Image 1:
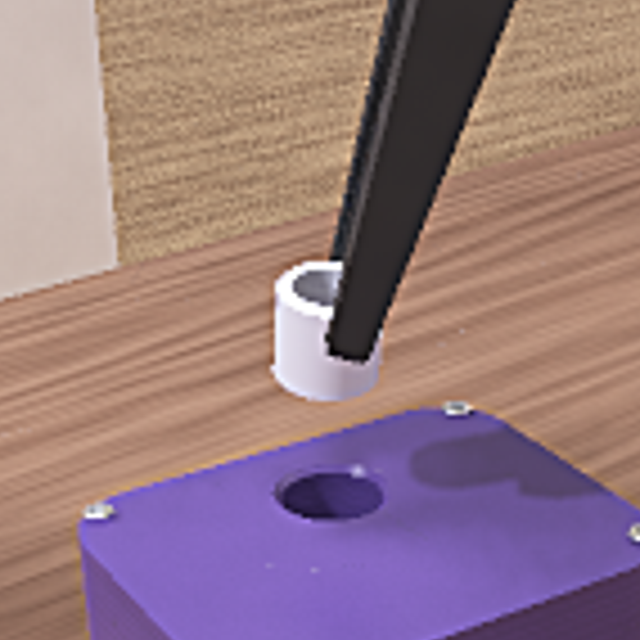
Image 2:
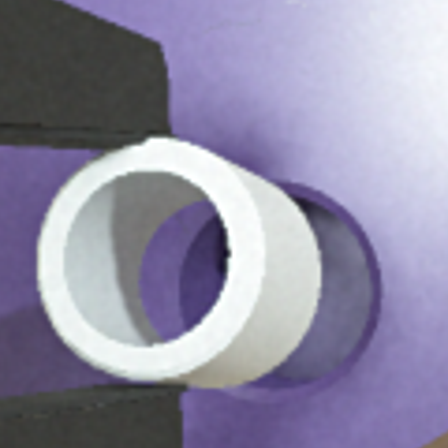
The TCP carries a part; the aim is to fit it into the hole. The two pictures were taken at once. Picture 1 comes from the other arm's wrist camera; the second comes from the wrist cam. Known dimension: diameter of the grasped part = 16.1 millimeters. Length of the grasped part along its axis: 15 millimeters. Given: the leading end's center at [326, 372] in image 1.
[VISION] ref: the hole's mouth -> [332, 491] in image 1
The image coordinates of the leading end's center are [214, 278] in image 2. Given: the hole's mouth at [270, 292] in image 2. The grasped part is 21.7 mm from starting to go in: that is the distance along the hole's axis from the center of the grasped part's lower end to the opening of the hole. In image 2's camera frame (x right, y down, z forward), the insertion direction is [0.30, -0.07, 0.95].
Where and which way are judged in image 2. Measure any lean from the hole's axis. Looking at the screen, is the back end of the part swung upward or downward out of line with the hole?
upward

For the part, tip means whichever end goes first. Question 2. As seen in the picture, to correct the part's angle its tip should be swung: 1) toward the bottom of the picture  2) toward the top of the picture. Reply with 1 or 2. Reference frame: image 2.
2

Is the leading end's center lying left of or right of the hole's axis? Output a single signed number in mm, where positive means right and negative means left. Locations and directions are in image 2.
1

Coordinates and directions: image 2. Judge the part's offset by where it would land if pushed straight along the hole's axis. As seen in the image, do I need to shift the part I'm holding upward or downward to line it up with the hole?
downward

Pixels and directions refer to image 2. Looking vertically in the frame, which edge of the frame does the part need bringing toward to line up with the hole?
The bottom edge

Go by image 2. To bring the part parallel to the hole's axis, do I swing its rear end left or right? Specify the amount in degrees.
4° right
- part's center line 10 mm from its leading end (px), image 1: [329, 314]
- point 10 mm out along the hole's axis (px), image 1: [331, 435]
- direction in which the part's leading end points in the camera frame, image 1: [-0.08, 0.77, 0.64]
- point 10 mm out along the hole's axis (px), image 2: [243, 295]
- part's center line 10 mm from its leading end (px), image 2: [168, 264]
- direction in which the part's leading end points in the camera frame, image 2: [0.37, 0.05, 0.93]
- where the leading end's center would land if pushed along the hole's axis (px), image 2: [276, 274]
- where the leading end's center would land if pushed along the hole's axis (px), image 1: [328, 496]

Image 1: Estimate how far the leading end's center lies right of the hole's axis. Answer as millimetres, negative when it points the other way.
-1

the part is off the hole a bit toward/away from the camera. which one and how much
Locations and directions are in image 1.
toward, 2 mm

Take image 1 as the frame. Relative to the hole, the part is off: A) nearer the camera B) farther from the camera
A

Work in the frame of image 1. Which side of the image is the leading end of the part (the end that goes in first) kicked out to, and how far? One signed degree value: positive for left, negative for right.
4°

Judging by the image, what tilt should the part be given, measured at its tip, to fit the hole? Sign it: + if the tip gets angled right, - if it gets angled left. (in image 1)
4°
